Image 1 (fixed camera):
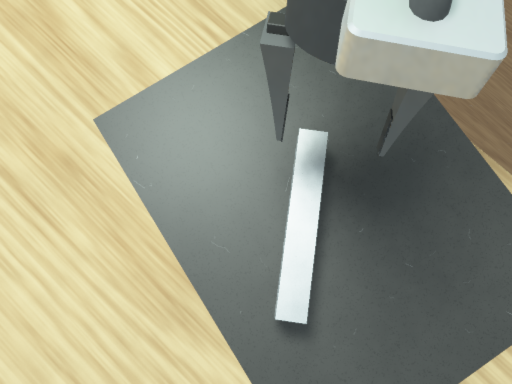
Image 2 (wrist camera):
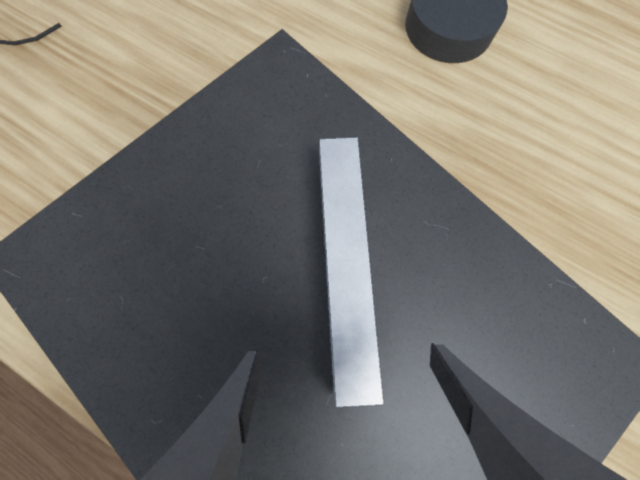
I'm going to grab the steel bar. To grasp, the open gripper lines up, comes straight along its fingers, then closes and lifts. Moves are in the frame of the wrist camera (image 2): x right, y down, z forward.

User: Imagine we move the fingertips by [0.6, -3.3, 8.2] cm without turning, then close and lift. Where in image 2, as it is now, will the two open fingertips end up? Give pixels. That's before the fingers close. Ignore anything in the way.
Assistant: [293, 260] and [397, 257]

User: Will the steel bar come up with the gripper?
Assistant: Yes.

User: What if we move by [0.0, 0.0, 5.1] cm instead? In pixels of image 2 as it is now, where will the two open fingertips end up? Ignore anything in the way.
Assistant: [277, 326] and [399, 322]

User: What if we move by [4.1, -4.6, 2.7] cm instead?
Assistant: [360, 240] and [500, 235]
